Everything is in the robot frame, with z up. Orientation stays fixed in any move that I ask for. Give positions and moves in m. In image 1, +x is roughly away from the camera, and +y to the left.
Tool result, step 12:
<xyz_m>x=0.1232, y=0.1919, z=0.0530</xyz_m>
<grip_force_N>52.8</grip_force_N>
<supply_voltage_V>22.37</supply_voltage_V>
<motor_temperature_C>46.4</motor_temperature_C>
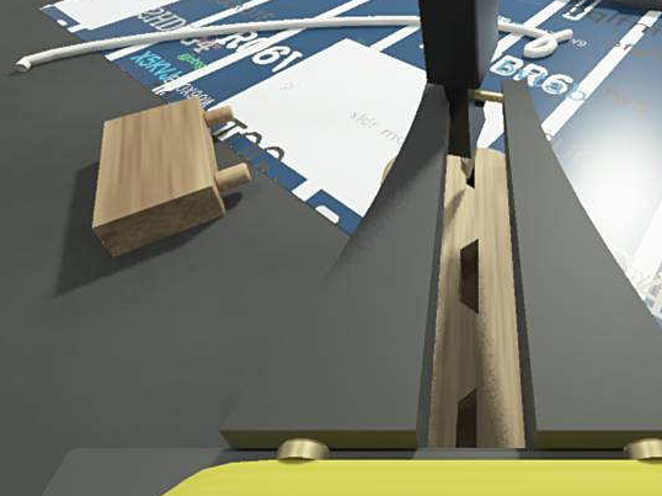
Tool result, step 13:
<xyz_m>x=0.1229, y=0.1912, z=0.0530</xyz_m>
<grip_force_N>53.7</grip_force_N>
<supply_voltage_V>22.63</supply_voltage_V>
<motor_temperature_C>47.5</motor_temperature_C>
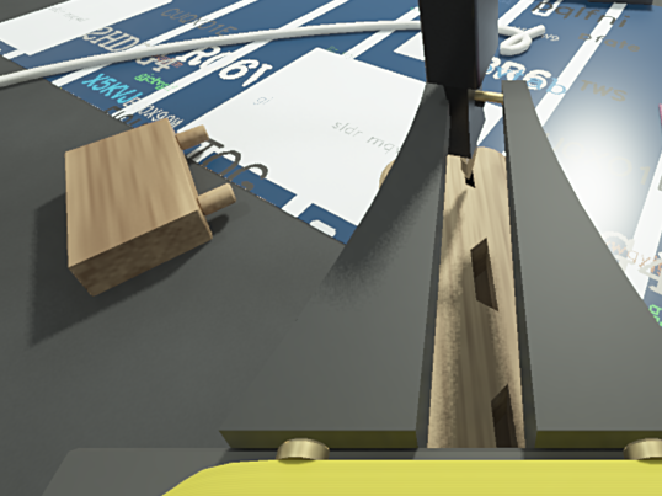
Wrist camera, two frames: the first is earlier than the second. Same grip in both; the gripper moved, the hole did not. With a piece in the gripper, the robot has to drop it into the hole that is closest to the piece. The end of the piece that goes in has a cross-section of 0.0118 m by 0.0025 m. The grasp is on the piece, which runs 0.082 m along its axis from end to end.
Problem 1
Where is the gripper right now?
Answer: x=0.1229, y=0.1912, z=0.0530
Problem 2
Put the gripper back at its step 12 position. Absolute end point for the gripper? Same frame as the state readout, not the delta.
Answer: x=0.1232, y=0.1919, z=0.0530
